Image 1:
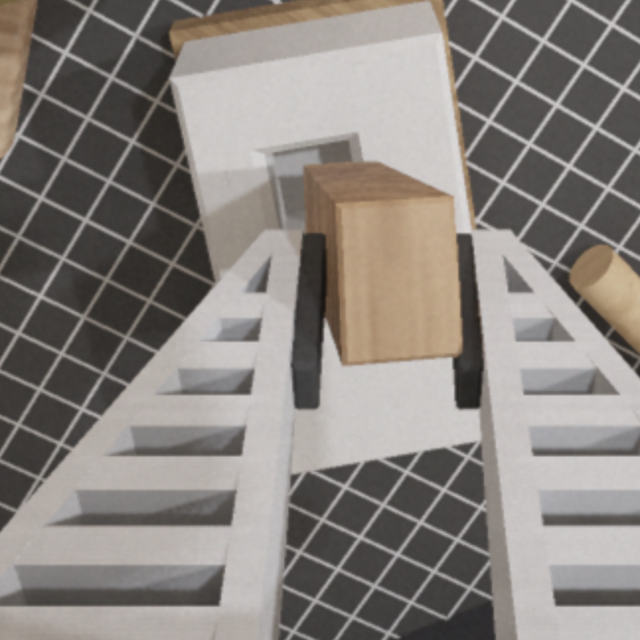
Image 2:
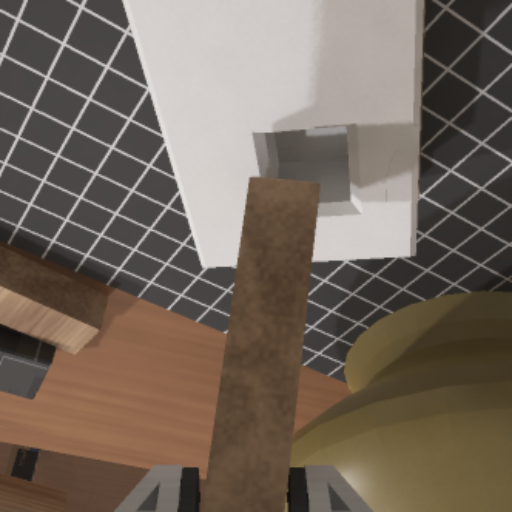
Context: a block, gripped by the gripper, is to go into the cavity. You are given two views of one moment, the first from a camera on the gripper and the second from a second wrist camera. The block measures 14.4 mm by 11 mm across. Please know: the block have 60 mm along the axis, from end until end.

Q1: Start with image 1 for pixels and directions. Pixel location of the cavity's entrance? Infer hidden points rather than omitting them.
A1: [315, 200]

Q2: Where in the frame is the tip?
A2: [341, 211]

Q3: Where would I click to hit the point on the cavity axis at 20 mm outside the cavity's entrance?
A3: [315, 268]

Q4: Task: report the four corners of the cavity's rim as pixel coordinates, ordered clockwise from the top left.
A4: [263, 158], [349, 143], [366, 240], [283, 254]

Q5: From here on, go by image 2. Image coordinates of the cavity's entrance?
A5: [309, 175]

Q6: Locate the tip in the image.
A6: [284, 197]

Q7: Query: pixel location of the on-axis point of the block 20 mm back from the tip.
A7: [270, 314]

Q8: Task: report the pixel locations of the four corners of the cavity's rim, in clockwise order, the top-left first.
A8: [264, 139], [346, 132], [351, 207], [276, 212]

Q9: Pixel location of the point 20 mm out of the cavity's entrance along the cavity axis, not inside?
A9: [308, 265]

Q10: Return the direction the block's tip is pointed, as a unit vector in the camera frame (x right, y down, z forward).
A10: [0.13, -0.94, 0.31]

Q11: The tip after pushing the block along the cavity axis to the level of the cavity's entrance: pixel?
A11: [285, 176]

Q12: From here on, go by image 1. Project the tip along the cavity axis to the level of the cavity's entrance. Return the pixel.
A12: [341, 195]

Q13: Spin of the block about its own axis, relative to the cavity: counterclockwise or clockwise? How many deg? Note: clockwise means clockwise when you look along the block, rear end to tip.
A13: 8° clockwise

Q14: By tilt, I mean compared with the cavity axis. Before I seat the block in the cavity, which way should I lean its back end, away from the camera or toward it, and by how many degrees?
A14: Away from the camera, by 21 degrees.

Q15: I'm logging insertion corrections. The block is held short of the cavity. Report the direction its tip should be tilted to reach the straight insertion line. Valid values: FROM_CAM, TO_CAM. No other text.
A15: TO_CAM

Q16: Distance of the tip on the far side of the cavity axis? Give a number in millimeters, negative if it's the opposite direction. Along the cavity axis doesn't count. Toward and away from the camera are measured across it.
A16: -0.6

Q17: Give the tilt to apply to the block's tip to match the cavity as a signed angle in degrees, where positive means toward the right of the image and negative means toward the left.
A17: +4°

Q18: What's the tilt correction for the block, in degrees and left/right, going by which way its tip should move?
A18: 4° right

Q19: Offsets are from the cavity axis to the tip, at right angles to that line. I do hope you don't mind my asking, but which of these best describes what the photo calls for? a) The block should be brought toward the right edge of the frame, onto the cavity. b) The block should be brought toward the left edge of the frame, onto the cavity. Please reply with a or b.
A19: b

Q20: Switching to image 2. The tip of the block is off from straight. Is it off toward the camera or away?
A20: toward

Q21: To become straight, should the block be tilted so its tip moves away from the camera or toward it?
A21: It should be tilted so its tip moves away from the camera.
